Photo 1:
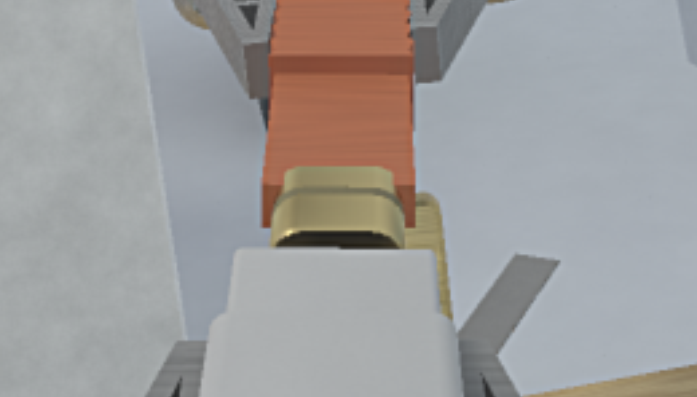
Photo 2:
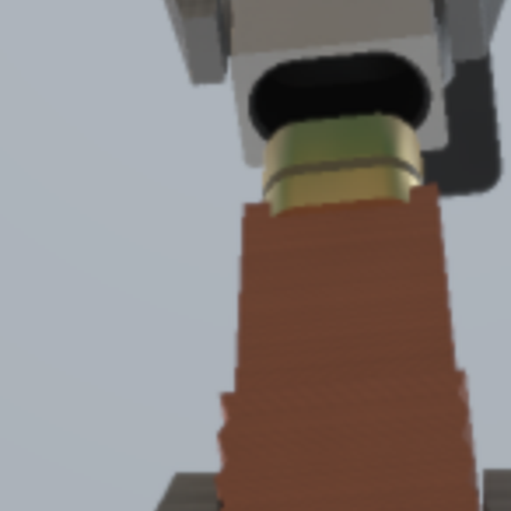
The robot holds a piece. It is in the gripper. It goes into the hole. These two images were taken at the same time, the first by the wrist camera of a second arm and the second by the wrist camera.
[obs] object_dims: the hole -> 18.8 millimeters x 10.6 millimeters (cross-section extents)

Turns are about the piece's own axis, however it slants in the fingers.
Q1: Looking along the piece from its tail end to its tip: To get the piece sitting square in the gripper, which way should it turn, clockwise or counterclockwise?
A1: clockwise
